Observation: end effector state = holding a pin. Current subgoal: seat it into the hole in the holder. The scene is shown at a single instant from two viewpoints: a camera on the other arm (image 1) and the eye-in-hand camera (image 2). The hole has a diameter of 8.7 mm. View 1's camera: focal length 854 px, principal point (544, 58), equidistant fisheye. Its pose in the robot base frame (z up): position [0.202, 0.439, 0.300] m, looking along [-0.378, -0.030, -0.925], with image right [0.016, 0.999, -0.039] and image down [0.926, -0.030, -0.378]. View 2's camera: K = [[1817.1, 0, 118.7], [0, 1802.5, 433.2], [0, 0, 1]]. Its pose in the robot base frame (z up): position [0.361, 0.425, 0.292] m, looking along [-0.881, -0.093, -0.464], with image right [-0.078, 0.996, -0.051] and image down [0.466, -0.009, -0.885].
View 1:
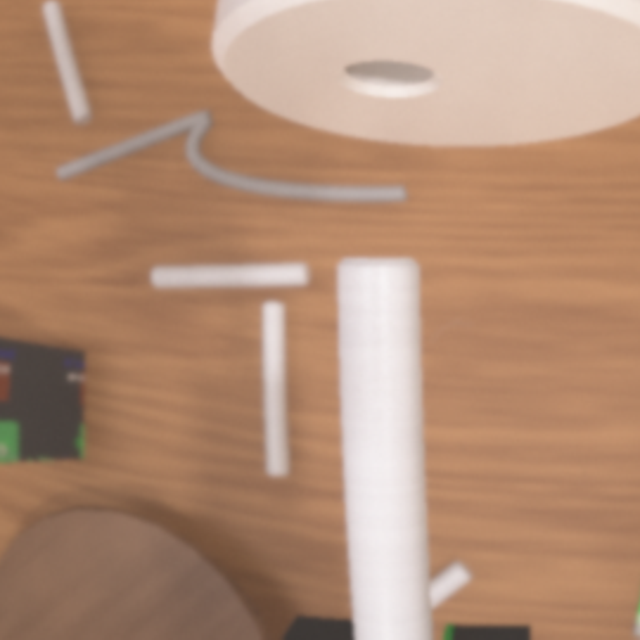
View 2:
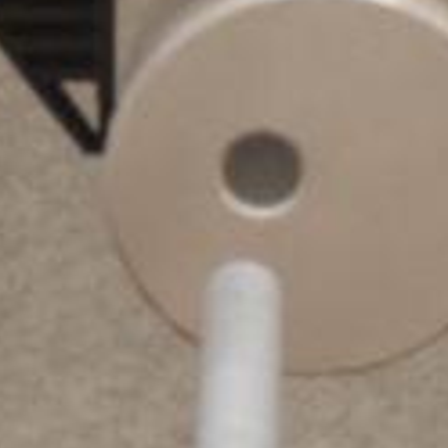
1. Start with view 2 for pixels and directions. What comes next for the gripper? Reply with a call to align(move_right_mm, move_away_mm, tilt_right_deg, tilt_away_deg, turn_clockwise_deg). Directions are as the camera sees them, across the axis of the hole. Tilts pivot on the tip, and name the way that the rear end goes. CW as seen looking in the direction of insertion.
align(1.6, -6.7, 0, -9, 0)
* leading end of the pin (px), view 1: (378, 258)
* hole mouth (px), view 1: (389, 79)
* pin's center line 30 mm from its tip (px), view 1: (388, 547)
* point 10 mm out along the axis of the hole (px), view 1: (385, 181)
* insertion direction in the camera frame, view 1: [-0.02, -0.93, 0.36]
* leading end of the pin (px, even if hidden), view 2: (242, 290)
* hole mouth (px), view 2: (262, 174)
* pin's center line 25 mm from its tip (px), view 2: (238, 438)
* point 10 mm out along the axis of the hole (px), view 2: (261, 208)
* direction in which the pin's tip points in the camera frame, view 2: [0.07, -0.61, 0.79]
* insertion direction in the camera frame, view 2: [0.08, -0.48, 0.87]
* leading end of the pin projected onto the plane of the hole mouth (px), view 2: (245, 230)
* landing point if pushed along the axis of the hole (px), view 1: (383, 101)
